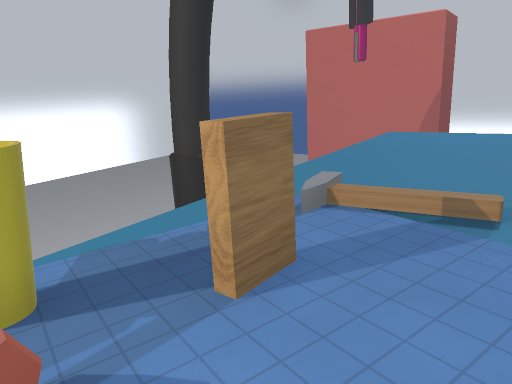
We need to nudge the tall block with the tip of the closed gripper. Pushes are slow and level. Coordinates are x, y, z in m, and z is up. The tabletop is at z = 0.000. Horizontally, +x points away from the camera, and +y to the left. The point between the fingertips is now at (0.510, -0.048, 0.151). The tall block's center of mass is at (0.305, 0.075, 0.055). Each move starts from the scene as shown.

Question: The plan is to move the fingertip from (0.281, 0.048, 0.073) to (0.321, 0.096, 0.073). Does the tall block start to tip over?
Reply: Yes

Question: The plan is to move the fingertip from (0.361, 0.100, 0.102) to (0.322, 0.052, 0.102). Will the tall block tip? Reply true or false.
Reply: true

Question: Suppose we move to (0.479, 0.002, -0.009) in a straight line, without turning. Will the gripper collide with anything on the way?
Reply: Yes.
